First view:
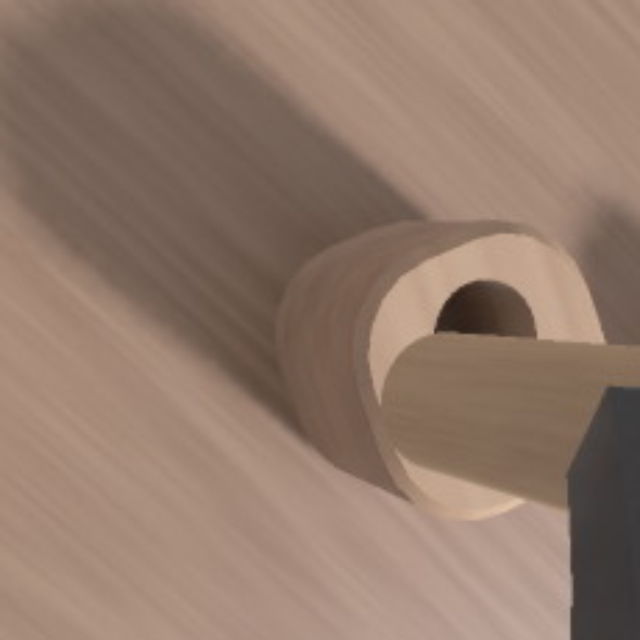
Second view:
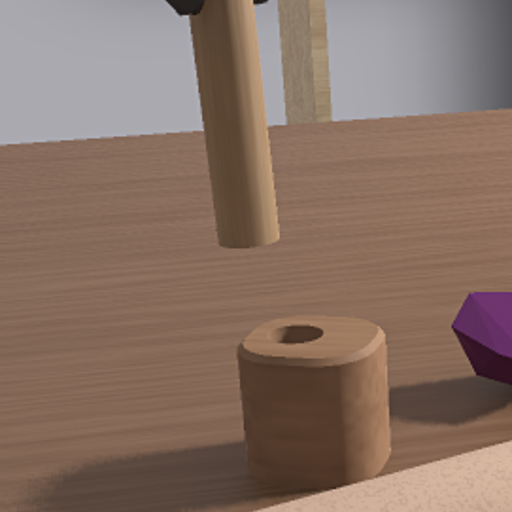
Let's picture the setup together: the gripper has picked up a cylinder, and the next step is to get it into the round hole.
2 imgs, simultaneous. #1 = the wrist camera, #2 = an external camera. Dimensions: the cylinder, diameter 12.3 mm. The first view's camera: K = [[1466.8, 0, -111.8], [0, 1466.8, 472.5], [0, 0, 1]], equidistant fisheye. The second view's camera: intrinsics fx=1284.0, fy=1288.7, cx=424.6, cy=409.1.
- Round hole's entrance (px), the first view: (486, 337)
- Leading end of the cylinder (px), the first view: (444, 402)
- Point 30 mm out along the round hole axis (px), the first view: (626, 361)
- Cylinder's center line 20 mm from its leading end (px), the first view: (546, 421)
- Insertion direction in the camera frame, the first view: [-0.04, -0.15, 0.99]
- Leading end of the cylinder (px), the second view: (249, 240)
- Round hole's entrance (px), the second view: (295, 334)
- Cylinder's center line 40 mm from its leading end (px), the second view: (224, 34)
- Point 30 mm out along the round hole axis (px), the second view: (285, 199)
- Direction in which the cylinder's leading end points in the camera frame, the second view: [0.07, 0.93, 0.37]
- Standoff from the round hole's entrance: 25 mm
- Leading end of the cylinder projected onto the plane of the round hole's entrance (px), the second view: (259, 359)
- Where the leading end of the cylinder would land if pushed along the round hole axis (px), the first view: (348, 375)
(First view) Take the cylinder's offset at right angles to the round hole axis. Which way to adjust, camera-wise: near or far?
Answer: Far.
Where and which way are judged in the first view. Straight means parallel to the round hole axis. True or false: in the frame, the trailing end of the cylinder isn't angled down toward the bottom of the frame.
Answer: True
